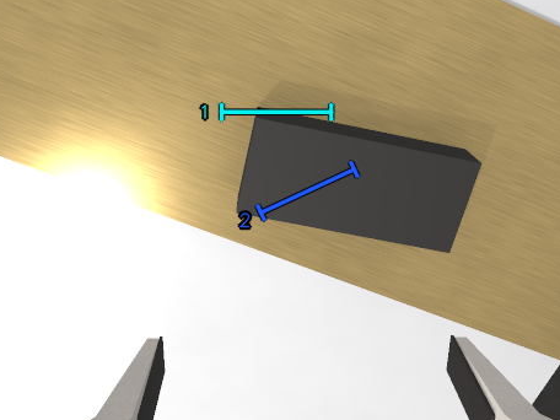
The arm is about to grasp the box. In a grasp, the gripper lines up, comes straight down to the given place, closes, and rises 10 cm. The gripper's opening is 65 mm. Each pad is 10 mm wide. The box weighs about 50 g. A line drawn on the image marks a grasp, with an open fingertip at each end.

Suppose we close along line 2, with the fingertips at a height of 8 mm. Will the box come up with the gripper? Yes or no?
No
